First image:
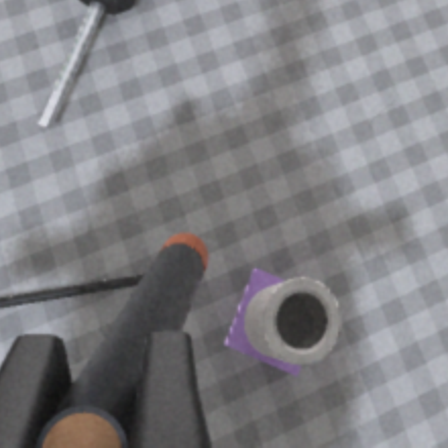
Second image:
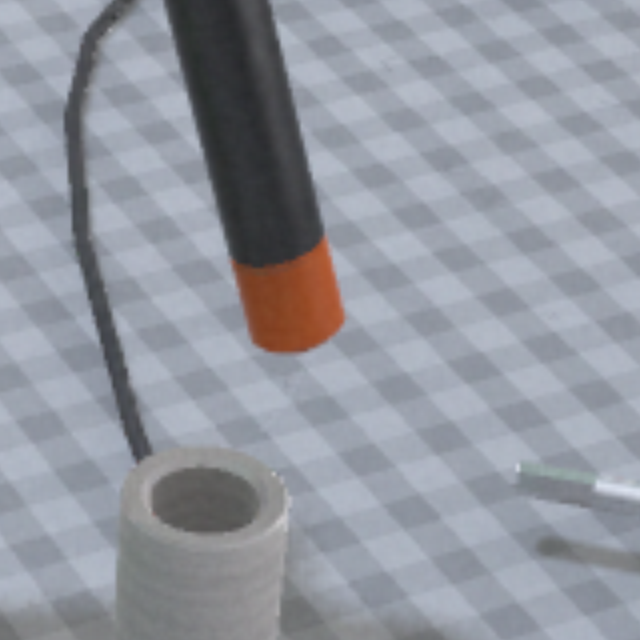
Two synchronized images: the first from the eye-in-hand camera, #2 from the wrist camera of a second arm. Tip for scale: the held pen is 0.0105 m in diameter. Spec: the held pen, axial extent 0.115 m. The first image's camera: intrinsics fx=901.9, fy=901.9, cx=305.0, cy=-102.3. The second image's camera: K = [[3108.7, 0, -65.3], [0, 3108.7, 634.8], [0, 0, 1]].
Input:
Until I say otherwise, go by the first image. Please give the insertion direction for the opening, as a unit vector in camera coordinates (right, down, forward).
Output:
[-0.14, 0.42, 0.90]
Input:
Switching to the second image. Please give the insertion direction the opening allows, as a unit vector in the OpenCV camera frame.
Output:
[0.00, 0.76, 0.65]
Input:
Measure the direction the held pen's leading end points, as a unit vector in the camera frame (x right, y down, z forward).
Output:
[0.27, 0.80, 0.54]
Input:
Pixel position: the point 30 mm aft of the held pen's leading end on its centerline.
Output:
(237, 86)
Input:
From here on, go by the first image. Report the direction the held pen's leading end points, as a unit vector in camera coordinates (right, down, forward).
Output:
[-0.01, 0.16, 0.99]
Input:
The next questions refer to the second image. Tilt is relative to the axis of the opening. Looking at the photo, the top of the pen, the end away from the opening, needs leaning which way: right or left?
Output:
right
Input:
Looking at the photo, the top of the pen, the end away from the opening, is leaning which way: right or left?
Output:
left
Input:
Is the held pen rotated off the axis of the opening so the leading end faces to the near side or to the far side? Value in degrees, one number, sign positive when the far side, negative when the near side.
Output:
-5
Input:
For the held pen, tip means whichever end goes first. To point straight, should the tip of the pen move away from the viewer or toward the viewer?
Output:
away
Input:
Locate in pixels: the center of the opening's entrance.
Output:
(204, 494)
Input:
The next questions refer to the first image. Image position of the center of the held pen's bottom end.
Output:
(184, 257)
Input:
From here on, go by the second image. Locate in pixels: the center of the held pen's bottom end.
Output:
(299, 333)
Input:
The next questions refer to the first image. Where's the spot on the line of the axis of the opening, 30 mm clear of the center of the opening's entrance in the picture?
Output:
(324, 320)
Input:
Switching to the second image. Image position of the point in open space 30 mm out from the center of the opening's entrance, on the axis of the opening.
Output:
(222, 247)
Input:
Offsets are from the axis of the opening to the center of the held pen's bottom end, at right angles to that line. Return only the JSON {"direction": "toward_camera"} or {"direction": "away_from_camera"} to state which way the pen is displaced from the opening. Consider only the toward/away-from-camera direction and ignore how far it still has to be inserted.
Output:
{"direction": "away_from_camera"}
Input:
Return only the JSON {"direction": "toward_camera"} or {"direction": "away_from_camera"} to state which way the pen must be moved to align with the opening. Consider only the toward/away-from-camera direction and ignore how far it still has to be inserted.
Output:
{"direction": "toward_camera"}
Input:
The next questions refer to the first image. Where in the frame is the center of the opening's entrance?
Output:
(302, 320)
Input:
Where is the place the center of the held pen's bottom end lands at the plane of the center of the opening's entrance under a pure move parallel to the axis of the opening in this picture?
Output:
(184, 257)
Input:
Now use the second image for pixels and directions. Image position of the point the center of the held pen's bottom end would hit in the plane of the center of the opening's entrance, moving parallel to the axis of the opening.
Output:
(298, 344)
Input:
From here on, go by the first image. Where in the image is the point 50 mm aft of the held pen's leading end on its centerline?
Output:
(148, 327)
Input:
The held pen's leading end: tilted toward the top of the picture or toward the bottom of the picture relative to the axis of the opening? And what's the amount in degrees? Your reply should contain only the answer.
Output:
up, 16°
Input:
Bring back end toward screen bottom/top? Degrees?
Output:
Toward screen top, 16°
